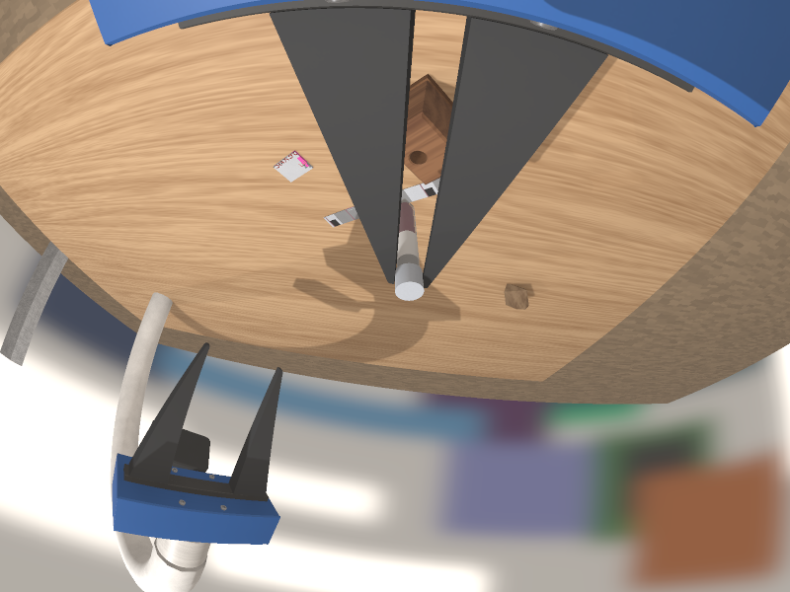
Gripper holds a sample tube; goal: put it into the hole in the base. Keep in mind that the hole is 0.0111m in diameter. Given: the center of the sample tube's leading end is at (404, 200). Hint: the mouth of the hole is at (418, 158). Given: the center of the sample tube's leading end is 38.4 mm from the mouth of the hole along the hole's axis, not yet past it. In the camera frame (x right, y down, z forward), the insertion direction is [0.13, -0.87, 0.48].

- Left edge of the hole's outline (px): (409, 157)
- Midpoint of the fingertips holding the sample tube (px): (408, 281)
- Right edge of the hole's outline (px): (426, 159)
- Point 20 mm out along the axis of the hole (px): (415, 178)
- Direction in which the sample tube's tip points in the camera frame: [-0.01, -0.77, 0.64]
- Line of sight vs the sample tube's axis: 34°
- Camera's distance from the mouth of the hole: 22.2 cm
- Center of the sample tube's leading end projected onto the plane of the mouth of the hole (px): (411, 159)
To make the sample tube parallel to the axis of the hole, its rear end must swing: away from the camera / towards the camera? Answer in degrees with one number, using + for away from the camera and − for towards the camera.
12
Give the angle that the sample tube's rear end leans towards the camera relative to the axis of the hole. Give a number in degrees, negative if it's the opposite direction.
12
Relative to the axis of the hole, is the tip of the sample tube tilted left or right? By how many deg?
7° left
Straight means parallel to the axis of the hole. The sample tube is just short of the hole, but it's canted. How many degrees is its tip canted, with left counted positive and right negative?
+7°
